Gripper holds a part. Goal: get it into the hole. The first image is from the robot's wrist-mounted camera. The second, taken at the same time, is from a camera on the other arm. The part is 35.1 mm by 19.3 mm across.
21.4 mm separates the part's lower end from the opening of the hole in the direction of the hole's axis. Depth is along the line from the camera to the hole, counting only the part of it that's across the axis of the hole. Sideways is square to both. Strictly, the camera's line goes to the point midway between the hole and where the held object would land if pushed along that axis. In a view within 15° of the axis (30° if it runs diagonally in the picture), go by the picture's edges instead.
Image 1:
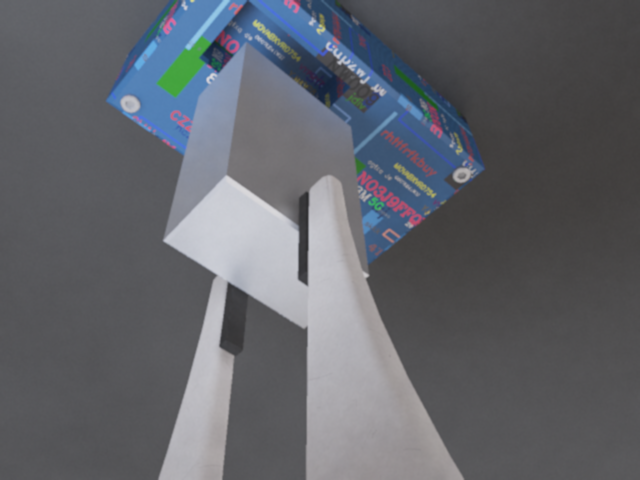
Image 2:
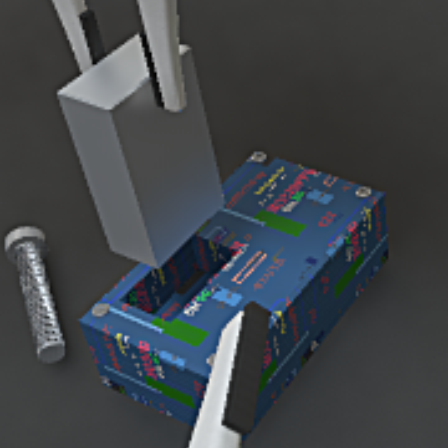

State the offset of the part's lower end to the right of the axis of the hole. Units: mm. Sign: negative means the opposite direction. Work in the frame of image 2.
+0.8
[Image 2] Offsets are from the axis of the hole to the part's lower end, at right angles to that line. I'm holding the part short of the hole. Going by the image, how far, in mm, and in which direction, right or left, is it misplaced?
0.8 mm, right
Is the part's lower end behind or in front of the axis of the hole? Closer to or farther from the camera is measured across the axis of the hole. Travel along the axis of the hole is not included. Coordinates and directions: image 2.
Behind
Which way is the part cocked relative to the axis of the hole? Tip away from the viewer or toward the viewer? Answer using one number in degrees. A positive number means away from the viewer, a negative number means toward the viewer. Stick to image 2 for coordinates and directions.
0
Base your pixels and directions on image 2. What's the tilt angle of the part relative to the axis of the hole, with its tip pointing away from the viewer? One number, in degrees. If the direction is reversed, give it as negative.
0
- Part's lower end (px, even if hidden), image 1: [276, 110]
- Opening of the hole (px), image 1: [275, 72]
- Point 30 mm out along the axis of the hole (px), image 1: [272, 124]
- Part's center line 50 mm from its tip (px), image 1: [270, 224]
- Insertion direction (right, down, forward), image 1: [-0.02, -0.61, 0.79]
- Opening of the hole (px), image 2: [180, 275]
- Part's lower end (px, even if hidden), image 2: [169, 227]
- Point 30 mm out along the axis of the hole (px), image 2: [162, 209]
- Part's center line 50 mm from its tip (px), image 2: [134, 102]
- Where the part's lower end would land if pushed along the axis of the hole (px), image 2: [182, 273]
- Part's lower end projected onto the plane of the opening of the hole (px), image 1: [278, 75]
